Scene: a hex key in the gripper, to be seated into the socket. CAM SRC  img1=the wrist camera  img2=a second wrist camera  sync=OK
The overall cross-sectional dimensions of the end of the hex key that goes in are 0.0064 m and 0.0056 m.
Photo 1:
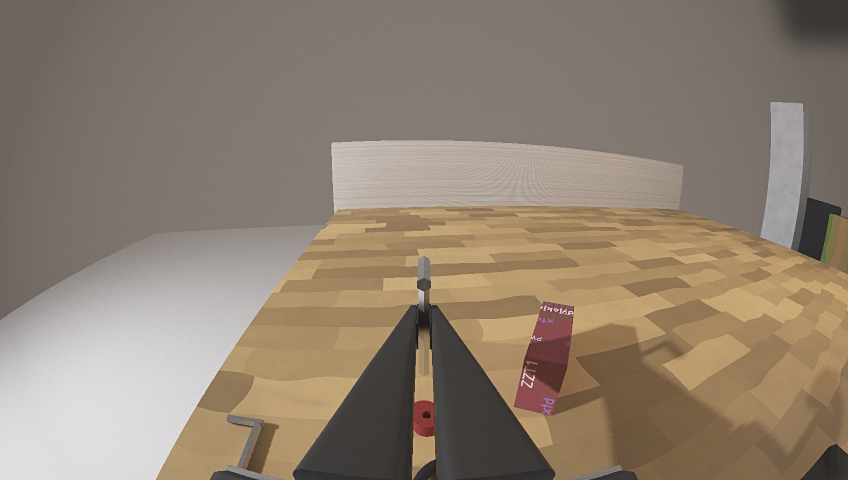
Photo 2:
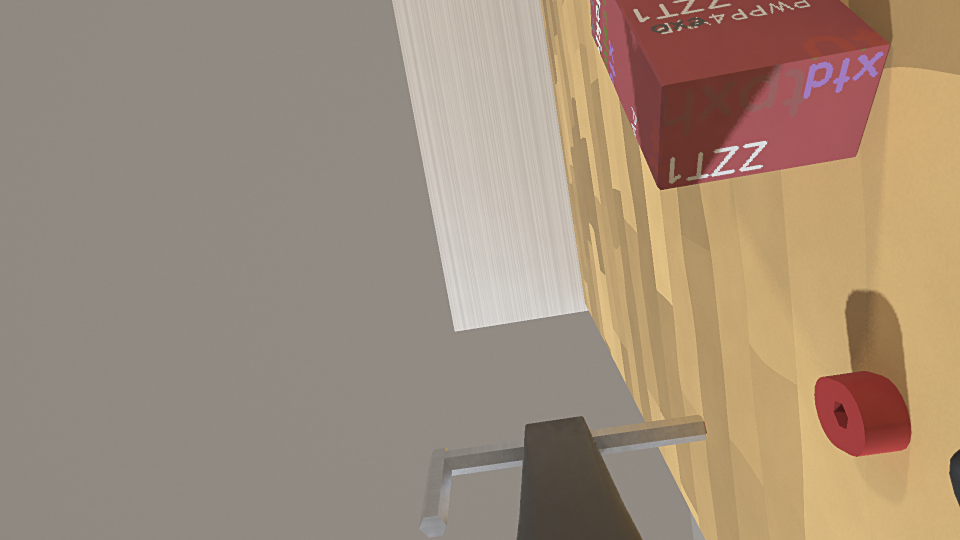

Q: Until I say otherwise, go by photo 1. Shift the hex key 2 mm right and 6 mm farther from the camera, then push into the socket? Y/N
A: No. That move goes the wrong way. Turn the hex key 18 deg counterclockwise, as seen from its rear end. Move the hex key 2 mm right and 6 mm closer to the camera. Then slide it straight in.
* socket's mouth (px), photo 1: [427, 414]
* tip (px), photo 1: [423, 373]
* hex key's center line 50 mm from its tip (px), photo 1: [423, 297]
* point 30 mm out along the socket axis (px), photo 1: [427, 380]
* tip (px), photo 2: [703, 427]
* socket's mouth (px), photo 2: [840, 414]
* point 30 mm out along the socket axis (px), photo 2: [714, 432]
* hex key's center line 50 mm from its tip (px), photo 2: [509, 454]
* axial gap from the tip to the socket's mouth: 31 mm
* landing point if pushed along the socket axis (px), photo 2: [828, 409]
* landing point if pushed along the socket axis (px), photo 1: [423, 408]

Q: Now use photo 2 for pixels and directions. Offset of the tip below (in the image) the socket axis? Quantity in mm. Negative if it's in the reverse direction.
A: -2

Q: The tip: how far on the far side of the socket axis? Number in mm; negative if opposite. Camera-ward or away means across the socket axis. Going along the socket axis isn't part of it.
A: 6
